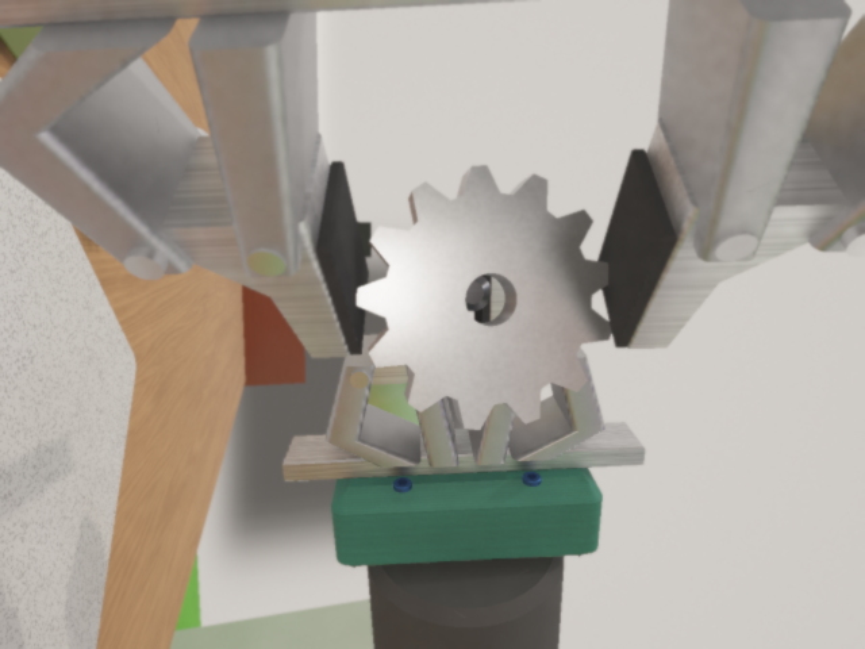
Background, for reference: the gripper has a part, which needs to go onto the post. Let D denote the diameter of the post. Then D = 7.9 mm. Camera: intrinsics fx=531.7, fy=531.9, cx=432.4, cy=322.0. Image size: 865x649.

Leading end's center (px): [480, 298]
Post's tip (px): [472, 292]
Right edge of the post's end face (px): [483, 292]
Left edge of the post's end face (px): [461, 292]
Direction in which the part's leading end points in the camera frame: [-0.13, -0.06, 0.99]
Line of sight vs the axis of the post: 6.9°
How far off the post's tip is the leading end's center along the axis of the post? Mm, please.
Can't tell exactly from nearly end-on: probably 10 to 22 mm. A look from the side would settle it.
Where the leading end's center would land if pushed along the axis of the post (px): [472, 294]
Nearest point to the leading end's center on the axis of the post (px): [480, 297]
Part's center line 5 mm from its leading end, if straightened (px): [484, 300]
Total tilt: 6.3°
